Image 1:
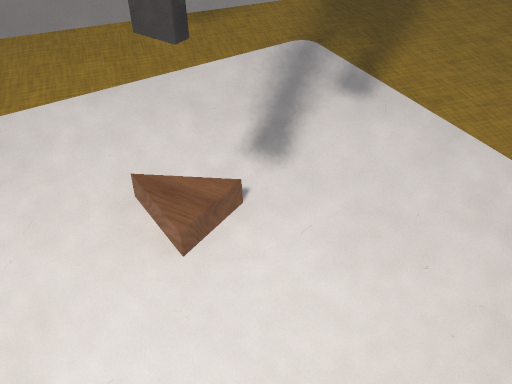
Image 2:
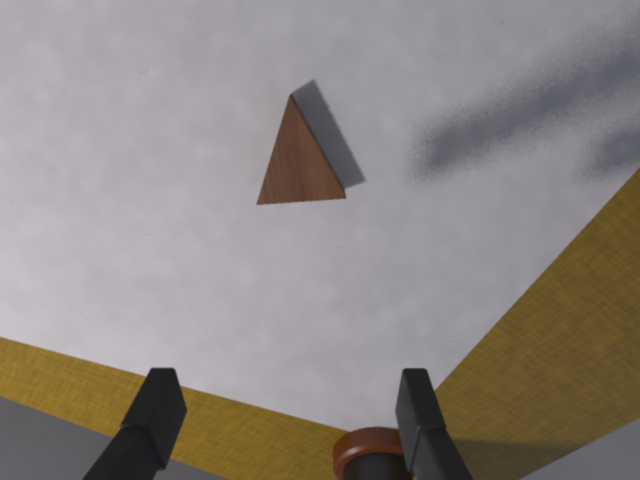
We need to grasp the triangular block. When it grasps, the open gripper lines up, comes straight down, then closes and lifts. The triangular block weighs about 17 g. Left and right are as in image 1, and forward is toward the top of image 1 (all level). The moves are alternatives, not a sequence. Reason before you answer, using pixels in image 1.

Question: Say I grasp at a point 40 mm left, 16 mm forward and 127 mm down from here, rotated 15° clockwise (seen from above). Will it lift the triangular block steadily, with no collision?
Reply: Open fingertips: (117, 247) and (232, 194)
Their height above the table: 5 mm
Way in: a finger hits the triangular block at (234, 179).
Answer: No.

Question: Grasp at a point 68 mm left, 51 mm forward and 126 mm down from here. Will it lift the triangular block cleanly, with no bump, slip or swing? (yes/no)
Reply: Open fingertips: (87, 215) and (179, 156)
Their height above the table: 6 mm
Way in: clear.
The fingers overlap it by 10 mm from their tips.
Width at the pads: 7 mm
Once gripped, the pads press on it about 25° from head-on.
Weight: about 17 g
Center of mass: (185, 205), 36 mm horizontally from the middle of where it's gripped
The pads can hold that.
Answer: yes

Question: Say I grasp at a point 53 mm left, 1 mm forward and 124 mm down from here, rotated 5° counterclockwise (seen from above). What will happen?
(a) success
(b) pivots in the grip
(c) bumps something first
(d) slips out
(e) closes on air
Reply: Open fingertips: (100, 273) and (192, 196)
Their height above the table: 9 mm
Way in: a finger hits the triangular block at (207, 190).
Answer: c
